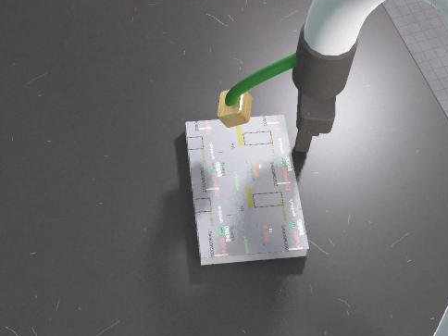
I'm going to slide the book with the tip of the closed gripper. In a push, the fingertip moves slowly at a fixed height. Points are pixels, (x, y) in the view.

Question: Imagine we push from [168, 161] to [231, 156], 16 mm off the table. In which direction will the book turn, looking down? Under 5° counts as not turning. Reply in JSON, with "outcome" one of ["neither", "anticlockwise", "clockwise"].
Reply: {"outcome": "clockwise"}
